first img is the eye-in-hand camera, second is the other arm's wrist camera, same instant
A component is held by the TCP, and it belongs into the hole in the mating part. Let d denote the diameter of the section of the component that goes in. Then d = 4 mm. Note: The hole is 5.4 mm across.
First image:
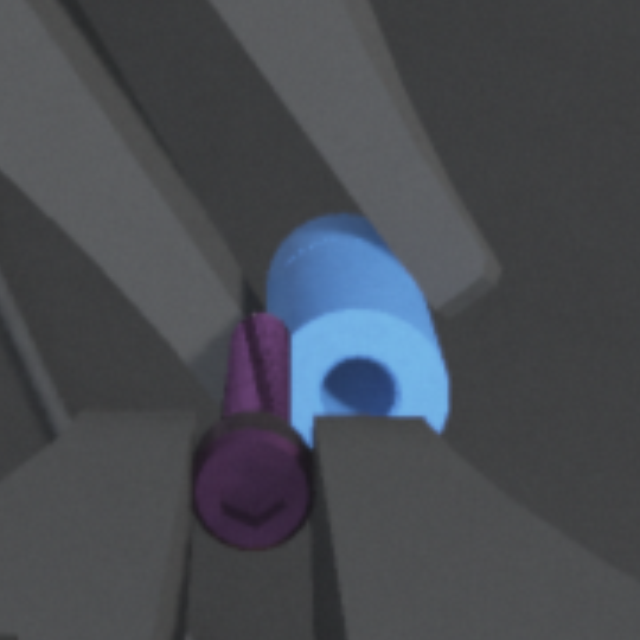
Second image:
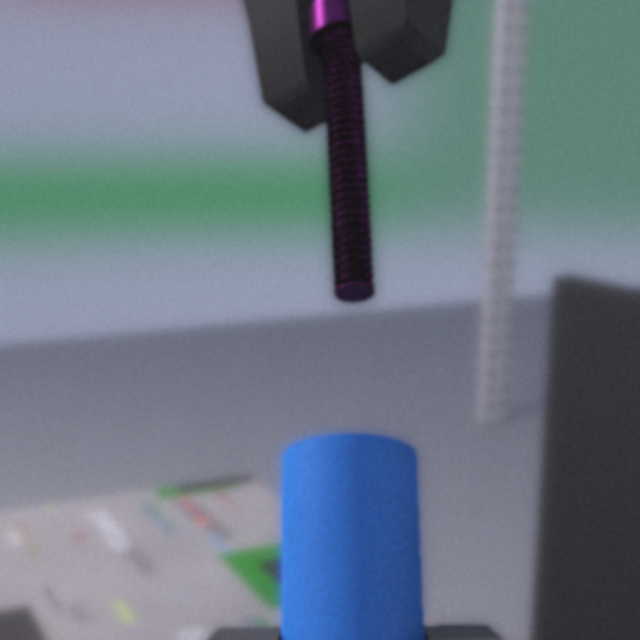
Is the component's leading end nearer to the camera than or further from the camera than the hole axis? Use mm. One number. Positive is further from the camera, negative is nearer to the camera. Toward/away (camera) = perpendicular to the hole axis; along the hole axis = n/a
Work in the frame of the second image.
-10.2
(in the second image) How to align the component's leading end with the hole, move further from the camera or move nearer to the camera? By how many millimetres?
further, 10.2 mm
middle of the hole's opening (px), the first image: (357, 395)
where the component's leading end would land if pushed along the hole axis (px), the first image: (261, 291)
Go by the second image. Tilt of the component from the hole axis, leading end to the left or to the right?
right
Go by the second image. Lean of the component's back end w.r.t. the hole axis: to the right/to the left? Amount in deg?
left, 2°
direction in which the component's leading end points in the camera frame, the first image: [0.08, -0.14, 0.99]
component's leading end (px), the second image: (354, 295)
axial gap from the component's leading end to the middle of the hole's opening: 11.6 mm
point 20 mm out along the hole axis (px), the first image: (373, 505)
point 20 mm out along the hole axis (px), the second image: (346, 271)
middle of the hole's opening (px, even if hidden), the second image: (349, 457)
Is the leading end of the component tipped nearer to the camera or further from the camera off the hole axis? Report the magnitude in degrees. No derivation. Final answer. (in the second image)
further, 3°
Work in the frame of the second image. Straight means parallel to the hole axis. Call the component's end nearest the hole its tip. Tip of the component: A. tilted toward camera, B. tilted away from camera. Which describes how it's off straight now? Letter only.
B
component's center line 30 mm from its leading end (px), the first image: (251, 490)
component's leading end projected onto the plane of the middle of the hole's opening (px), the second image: (357, 415)
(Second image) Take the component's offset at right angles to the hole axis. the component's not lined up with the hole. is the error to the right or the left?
to the right
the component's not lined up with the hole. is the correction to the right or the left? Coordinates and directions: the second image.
to the left
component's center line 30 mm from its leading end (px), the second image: (340, 13)
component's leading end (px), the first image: (261, 341)
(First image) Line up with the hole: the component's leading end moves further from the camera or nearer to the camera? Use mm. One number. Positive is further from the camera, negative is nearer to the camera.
+8.1
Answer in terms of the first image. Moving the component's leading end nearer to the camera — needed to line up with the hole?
no
